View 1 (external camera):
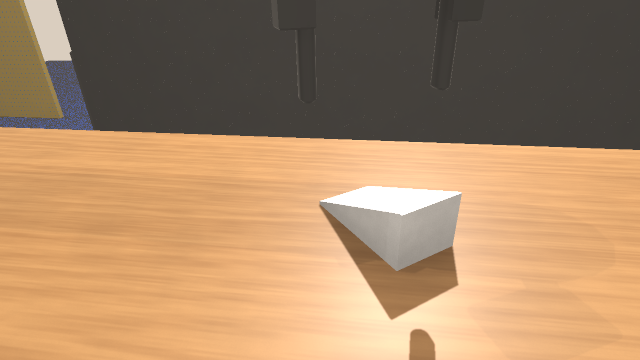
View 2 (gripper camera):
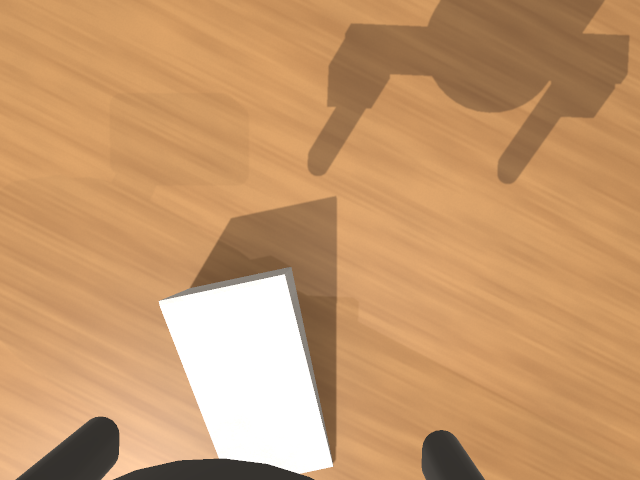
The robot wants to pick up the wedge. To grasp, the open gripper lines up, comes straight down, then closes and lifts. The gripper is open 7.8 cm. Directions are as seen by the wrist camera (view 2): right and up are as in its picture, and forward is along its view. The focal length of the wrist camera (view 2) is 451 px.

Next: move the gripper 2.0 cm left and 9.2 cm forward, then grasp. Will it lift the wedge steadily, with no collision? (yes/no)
yes
